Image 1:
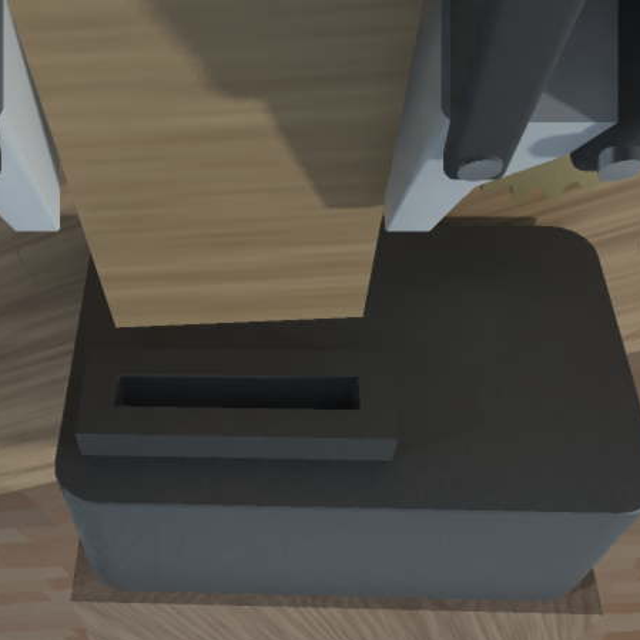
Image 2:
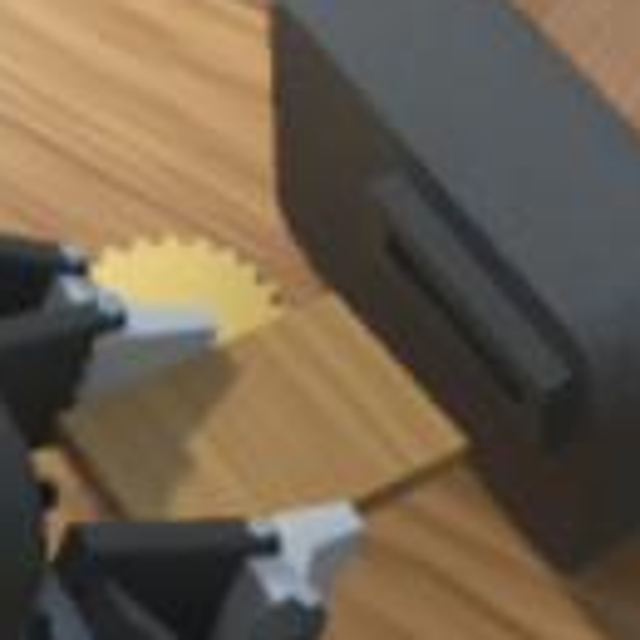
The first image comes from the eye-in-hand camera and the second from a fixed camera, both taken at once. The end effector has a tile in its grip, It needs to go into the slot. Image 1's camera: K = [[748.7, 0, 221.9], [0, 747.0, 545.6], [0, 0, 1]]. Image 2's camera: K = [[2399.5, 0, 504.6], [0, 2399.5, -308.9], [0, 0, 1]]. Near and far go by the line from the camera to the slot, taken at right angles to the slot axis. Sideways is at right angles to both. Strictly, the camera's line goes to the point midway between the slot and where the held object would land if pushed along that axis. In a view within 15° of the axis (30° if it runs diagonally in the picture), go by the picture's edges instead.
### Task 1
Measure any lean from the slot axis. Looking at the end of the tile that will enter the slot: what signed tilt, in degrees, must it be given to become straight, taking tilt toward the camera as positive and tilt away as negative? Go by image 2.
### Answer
9°
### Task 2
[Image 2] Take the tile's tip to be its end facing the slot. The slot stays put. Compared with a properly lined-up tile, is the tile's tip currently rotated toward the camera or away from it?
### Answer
The tip is rotated 9° away from the camera.
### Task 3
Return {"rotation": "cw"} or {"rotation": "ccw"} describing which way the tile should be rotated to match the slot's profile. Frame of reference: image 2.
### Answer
{"rotation": "cw"}
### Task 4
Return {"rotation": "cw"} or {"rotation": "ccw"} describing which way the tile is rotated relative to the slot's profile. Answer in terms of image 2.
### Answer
{"rotation": "ccw"}
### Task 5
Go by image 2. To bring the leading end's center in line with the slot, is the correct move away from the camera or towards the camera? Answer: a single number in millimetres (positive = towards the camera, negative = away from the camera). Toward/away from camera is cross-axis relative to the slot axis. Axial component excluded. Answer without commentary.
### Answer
7
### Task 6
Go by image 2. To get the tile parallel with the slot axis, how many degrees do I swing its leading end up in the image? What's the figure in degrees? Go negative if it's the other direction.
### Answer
3
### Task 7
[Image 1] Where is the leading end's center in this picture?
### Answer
[237, 308]
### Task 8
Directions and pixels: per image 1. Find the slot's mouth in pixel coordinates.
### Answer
[236, 391]
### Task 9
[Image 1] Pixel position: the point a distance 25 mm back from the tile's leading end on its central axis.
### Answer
[230, 202]
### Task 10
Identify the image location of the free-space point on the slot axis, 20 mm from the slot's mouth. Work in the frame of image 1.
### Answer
[236, 310]
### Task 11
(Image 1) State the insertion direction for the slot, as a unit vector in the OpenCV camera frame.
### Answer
[0.02, 0.47, 0.88]
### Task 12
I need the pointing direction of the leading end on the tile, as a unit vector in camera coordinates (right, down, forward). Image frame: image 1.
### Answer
[0.06, 0.31, 0.95]
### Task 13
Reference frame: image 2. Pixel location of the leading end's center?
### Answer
[397, 376]
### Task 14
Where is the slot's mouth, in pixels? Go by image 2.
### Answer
[450, 318]
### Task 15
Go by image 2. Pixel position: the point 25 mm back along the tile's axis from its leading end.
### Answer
[286, 429]
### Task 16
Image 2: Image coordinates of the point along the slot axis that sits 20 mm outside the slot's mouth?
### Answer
[361, 368]
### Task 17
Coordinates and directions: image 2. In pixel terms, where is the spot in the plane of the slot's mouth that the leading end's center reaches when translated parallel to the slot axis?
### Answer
[450, 346]
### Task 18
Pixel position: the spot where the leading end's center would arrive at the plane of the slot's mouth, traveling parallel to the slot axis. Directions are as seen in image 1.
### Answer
[238, 355]
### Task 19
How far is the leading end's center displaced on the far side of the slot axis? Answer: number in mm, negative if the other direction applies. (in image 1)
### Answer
9
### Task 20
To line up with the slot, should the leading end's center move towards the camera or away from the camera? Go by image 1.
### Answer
Towards
